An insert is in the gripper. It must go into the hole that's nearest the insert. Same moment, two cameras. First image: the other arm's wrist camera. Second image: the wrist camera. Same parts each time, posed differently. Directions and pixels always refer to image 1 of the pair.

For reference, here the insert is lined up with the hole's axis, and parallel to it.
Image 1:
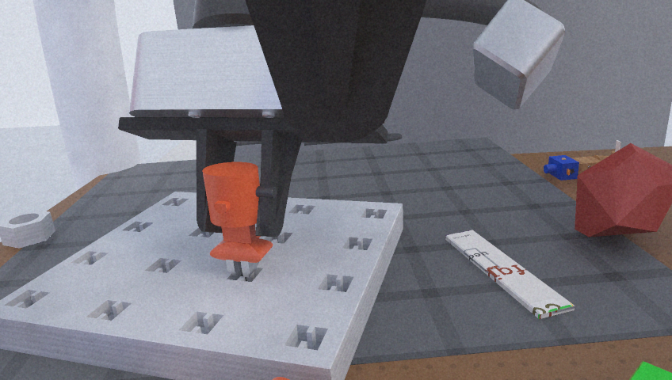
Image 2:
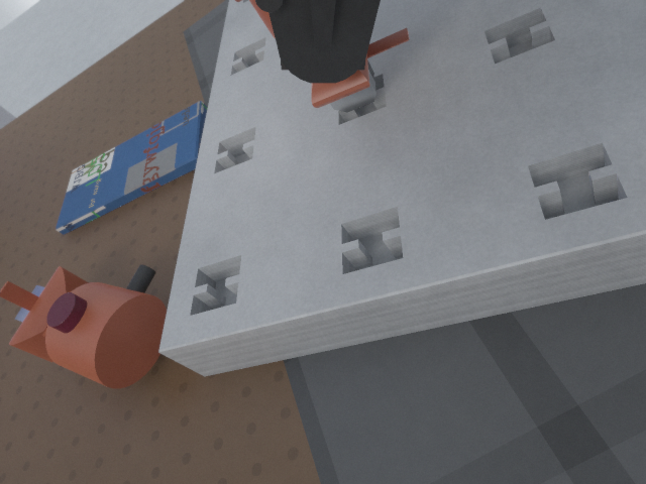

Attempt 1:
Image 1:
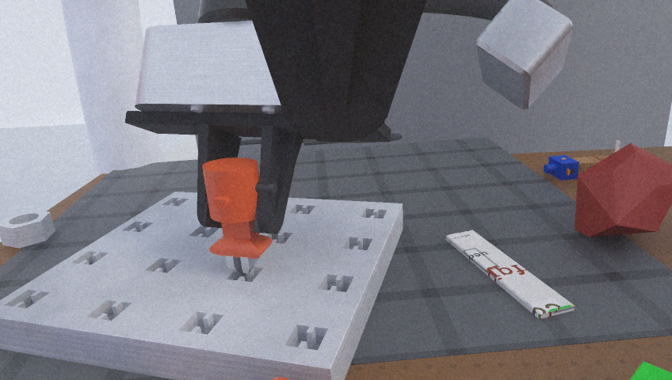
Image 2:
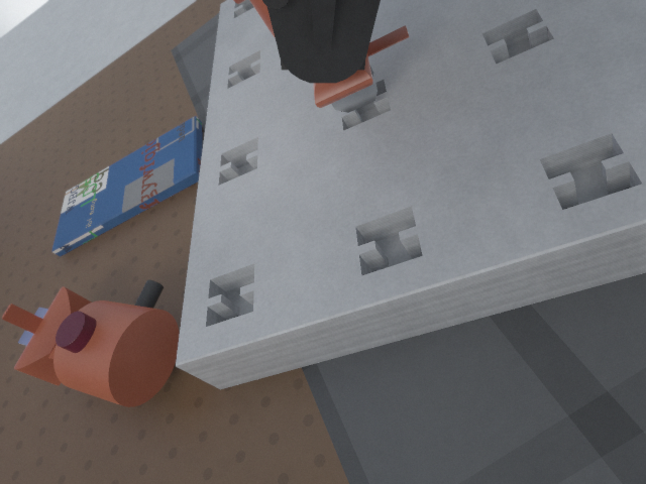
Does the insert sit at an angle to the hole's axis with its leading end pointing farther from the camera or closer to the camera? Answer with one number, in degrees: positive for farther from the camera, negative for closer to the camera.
0

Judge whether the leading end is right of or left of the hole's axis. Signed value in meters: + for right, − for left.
0.0001

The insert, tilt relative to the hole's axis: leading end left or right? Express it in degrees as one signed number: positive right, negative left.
0

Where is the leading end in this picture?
[244, 268]
